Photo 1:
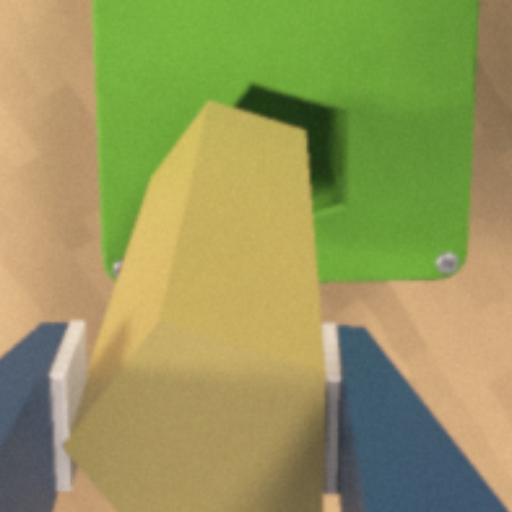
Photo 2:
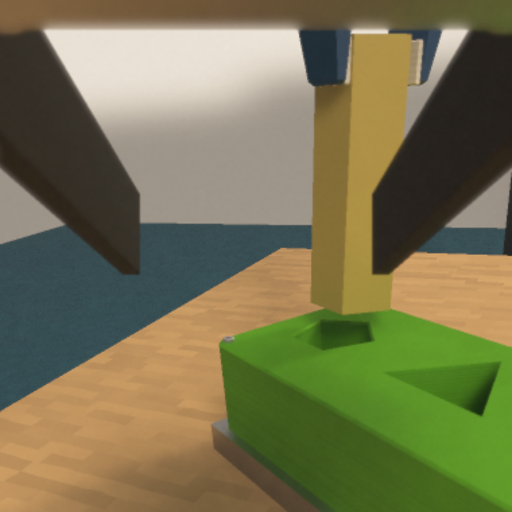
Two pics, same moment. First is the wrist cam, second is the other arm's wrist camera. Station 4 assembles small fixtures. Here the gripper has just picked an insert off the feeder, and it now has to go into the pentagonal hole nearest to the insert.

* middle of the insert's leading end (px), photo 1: (236, 178)
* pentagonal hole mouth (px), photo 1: (277, 160)
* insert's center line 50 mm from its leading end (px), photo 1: (226, 270)
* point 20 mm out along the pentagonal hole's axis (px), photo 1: (283, 190)
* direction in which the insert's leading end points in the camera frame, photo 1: [0.02, -0.23, 0.97]
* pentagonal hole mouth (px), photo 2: (335, 333)
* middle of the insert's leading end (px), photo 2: (352, 302)
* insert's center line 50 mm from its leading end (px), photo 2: (358, 190)
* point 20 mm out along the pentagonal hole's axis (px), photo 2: (334, 291)
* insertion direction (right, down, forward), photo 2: [0.08, 0.89, 0.44]
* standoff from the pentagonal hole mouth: 12 mm
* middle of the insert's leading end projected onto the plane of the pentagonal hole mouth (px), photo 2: (352, 327)
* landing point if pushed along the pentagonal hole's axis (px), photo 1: (234, 159)
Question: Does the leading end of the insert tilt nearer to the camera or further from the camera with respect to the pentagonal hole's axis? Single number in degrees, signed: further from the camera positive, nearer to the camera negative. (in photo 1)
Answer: 1
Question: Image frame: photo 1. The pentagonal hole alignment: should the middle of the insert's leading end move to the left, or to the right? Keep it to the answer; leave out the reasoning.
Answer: right
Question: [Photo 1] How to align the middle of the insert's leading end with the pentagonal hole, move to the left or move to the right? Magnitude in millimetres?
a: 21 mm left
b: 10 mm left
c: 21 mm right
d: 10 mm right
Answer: d
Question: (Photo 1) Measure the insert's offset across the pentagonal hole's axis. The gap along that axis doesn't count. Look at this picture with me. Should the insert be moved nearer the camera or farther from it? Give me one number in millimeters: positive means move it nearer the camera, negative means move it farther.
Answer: -2 mm
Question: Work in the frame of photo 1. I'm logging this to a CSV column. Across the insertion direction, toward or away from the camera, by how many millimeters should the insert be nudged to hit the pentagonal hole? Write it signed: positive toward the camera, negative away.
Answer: -2
